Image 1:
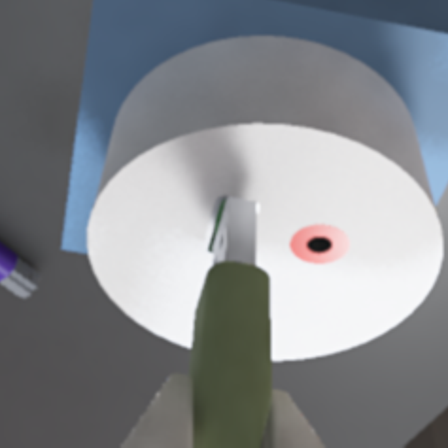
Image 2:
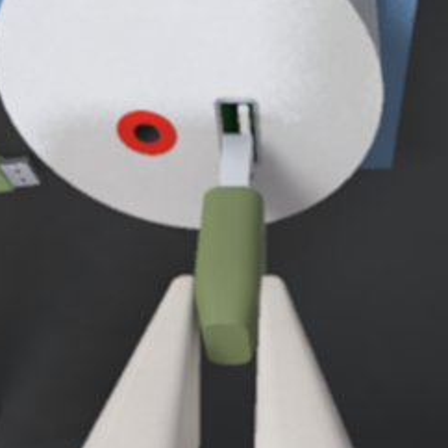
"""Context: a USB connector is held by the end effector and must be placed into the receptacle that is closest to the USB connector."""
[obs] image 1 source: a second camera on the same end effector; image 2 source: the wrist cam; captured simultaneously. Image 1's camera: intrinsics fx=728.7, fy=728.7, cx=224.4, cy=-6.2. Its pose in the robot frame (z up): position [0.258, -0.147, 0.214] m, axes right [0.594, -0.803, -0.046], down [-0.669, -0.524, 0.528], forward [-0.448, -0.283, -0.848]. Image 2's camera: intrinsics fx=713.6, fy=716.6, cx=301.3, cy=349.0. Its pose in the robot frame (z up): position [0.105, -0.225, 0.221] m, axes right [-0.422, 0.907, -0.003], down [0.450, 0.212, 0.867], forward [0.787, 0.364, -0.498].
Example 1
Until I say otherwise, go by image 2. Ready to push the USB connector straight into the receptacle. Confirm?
Not yet. Shift the USB connector 3.9 mm toward the viewer. Then guide it straight in.
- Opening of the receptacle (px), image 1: [229, 228]
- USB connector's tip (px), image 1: [234, 223]
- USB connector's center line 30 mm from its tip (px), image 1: [225, 430]
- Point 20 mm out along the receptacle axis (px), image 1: [223, 348]
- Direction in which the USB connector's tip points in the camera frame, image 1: [0.05, -0.55, 0.84]
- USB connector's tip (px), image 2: [240, 162]
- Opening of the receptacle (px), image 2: [239, 133]
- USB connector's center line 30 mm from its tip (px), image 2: [229, 317]
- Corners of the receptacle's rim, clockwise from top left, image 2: [218, 101], [253, 101], [257, 162], [226, 162]
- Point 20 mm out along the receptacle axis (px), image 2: [232, 233]
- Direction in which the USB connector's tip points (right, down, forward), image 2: [0.01, -0.86, 0.52]
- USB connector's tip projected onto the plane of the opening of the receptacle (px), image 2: [240, 152]
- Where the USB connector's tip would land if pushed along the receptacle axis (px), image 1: [235, 212]
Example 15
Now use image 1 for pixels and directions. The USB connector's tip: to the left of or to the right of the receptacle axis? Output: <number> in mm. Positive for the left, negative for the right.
-0.7
